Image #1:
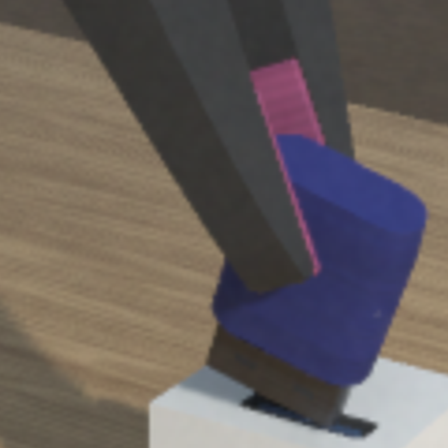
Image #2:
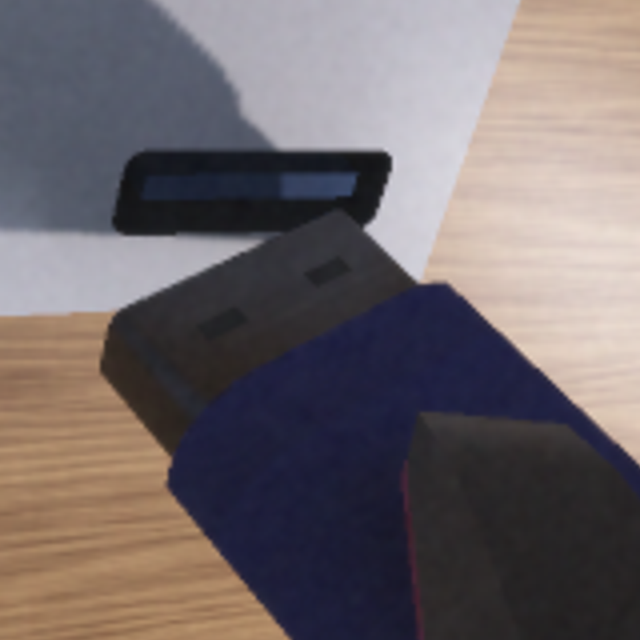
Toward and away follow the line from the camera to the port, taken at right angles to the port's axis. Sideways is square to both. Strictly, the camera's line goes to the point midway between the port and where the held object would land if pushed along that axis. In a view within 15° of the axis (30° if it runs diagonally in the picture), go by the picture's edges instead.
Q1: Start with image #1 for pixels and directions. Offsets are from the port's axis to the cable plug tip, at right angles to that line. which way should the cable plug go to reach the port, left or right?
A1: right

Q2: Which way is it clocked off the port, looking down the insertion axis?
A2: Counterclockwise

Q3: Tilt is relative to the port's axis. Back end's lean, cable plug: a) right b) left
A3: a

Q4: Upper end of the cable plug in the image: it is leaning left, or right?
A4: right

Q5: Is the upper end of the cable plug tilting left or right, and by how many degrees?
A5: Right, 13 degrees

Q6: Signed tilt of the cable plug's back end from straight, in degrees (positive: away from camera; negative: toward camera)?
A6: -17°

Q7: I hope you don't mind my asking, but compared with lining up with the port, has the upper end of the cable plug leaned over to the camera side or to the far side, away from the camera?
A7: Camera side

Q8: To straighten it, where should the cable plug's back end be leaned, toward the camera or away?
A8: It should be leaned away from the camera.

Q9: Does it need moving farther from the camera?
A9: Yes.

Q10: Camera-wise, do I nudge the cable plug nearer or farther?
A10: farther

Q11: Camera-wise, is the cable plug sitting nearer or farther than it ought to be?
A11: nearer
